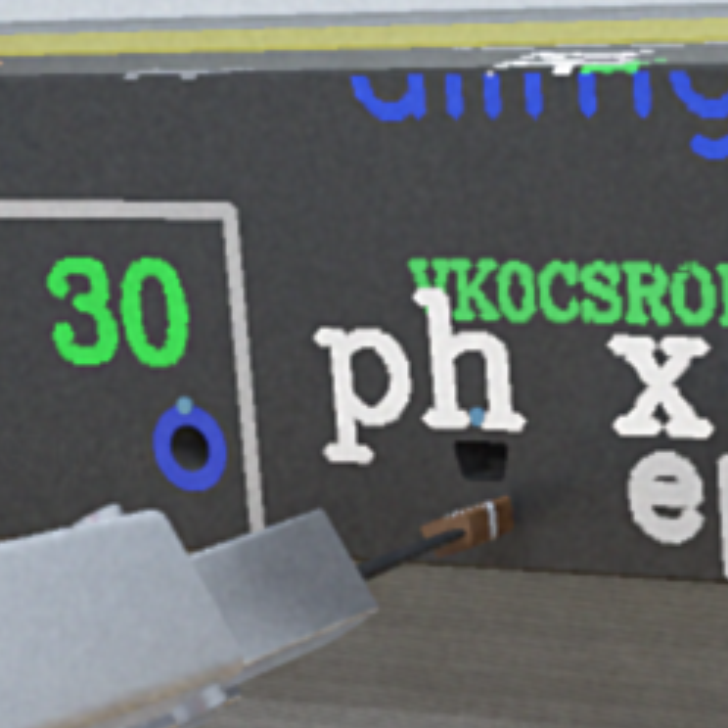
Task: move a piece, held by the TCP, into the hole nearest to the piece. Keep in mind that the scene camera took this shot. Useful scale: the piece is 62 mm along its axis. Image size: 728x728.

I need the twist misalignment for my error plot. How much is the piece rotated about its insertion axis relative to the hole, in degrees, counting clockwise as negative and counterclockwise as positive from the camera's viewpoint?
17°

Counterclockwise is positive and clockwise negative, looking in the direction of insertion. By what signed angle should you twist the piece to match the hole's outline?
-17°

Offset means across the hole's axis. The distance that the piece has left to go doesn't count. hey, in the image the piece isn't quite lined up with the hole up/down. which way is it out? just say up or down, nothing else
down

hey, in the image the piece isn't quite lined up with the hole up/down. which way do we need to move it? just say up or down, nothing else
up

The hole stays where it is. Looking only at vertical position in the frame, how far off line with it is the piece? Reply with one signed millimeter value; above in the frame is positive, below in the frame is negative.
-6 mm
